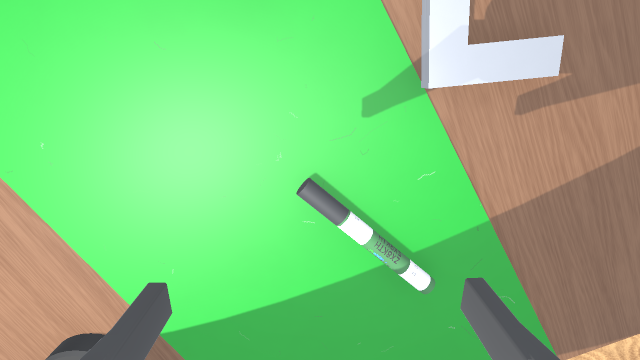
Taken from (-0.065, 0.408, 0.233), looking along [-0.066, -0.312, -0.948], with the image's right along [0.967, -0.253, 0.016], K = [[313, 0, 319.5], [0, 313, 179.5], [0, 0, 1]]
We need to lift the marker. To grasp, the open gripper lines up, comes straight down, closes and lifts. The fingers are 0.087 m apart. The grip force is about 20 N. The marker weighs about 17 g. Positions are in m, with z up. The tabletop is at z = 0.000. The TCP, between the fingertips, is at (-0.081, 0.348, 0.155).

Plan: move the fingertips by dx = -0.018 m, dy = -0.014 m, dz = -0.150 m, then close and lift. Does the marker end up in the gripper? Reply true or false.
false

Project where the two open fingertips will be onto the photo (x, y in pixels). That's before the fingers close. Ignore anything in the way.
(241, 185) and (354, 184)

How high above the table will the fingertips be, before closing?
0.005 m
